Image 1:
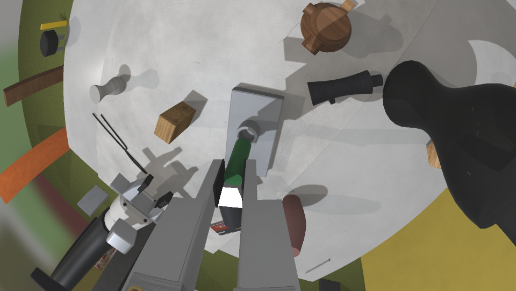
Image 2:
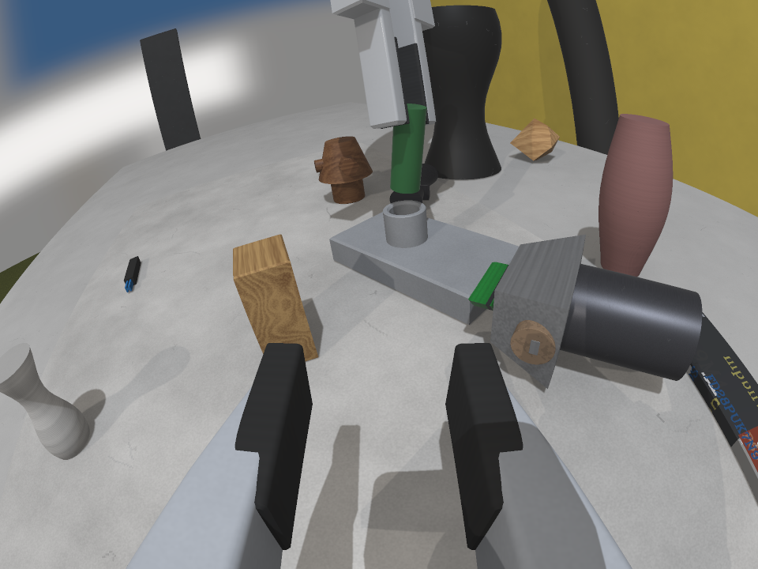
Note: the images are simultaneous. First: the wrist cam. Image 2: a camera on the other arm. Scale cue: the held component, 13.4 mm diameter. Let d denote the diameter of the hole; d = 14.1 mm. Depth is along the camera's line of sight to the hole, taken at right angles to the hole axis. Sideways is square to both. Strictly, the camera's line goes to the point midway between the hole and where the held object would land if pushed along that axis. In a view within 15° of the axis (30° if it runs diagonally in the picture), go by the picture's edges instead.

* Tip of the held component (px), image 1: (243, 144)
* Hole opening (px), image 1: (246, 137)
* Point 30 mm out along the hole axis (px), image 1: (237, 155)
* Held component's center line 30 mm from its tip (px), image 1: (235, 171)
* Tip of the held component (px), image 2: (405, 187)
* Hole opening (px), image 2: (404, 208)
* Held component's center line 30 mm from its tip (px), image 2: (409, 123)
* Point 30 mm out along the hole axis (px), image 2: (397, 145)
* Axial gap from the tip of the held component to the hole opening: 10.3 mm
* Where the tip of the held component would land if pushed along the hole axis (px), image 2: (407, 208)
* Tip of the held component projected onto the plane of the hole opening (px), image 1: (246, 139)

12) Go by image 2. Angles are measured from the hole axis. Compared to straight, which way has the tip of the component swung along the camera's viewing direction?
Away from the camera

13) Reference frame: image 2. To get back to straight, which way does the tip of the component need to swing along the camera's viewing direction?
Toward the camera

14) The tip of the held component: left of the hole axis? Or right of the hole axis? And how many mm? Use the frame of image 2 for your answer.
Right, 1.3 mm
